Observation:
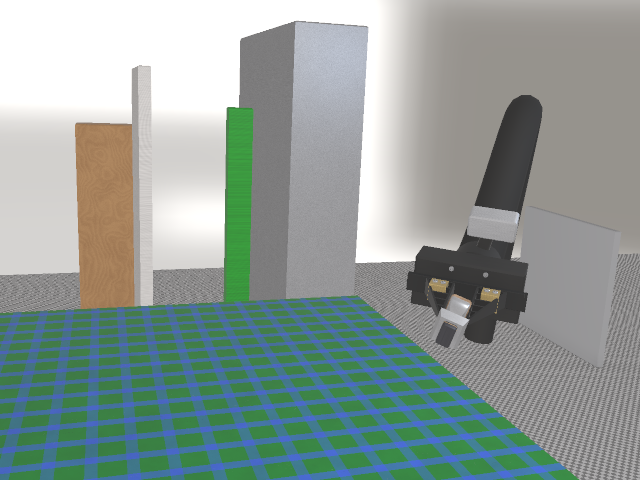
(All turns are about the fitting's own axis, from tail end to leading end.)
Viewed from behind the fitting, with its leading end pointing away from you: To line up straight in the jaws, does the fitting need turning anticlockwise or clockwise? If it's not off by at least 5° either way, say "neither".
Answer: clockwise
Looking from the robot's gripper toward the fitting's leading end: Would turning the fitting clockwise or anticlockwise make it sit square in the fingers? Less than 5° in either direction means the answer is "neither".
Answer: clockwise
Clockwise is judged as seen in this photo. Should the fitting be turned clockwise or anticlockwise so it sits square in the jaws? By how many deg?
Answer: anticlockwise, 14°
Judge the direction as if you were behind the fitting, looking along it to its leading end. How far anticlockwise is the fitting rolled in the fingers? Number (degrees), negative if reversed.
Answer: +14
